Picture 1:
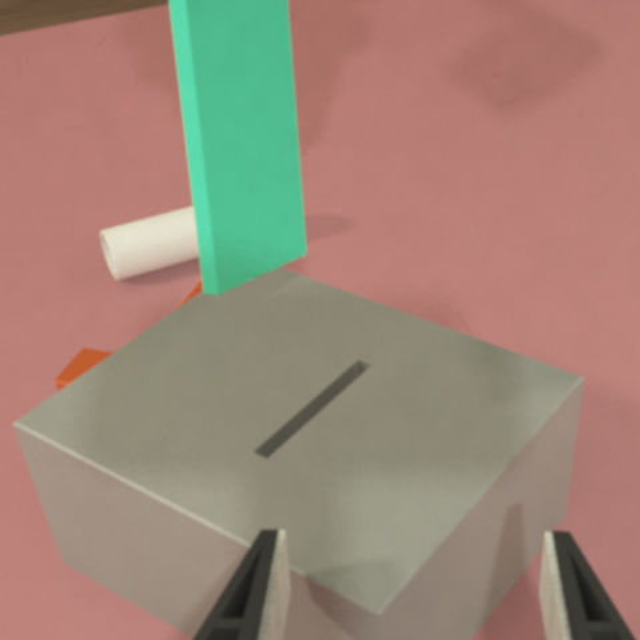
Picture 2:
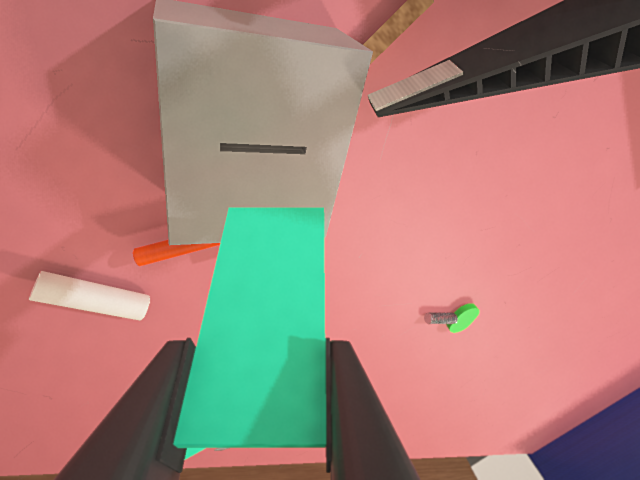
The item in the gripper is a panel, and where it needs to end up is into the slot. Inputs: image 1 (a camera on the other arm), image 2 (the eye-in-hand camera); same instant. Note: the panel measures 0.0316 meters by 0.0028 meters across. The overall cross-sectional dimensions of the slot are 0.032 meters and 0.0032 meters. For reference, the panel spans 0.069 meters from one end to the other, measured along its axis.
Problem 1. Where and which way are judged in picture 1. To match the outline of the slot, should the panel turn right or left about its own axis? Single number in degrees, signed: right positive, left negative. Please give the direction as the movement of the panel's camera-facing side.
-13

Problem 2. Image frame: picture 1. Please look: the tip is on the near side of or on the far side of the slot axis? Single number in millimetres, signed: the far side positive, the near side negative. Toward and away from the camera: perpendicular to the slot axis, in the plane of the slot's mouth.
6.4

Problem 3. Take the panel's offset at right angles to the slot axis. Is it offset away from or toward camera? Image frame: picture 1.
Away

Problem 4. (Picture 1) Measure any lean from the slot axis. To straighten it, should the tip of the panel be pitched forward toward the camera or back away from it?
The tip should be pitched back away from the camera.
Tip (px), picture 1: (259, 273)
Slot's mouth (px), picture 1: (315, 406)
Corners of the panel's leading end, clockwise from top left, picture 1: (203, 294), (293, 254), (306, 254), (218, 295)
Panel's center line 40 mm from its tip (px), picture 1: (234, 17)
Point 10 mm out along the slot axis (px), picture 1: (311, 362)
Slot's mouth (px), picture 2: (264, 148)
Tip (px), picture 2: (276, 210)
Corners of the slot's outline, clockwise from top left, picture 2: (220, 142), (306, 146), (305, 154), (219, 151)
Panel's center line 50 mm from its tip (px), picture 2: (260, 356)
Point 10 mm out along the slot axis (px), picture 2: (270, 161)
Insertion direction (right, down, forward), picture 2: [-0.30, -0.61, 0.73]
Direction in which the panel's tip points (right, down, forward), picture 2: [0.00, -0.75, 0.66]
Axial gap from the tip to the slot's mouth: 25.3 mm
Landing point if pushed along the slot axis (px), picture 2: (262, 172)
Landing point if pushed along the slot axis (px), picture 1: (273, 389)

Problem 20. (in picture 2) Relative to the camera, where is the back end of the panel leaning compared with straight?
Away from the camera
